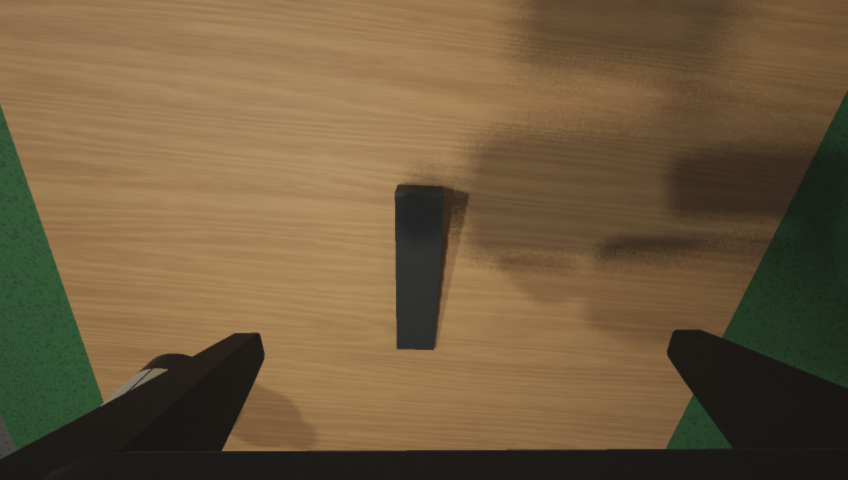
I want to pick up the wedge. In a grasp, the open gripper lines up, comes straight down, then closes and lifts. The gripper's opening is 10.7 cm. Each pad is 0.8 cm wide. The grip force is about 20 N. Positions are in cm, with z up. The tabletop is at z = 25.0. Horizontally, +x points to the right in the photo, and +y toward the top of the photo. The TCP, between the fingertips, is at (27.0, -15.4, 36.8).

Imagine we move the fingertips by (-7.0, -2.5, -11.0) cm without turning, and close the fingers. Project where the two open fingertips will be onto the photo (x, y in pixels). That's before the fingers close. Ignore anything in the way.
(237, 259) and (414, 257)

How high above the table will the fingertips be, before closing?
0.8 cm

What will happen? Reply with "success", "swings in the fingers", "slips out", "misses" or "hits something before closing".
hits something before closing

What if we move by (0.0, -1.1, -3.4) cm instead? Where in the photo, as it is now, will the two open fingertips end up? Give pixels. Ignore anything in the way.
(310, 308) and (597, 305)

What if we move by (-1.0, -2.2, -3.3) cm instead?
(285, 335) and (566, 333)

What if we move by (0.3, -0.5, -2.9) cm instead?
(311, 302) and (617, 300)

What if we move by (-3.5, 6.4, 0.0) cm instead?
(21, 74) and (574, 67)

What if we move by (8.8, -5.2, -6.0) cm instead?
(516, 351) and (734, 350)

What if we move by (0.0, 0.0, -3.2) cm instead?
(303, 285) and (606, 283)

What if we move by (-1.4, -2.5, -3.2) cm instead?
(277, 342) and (556, 340)
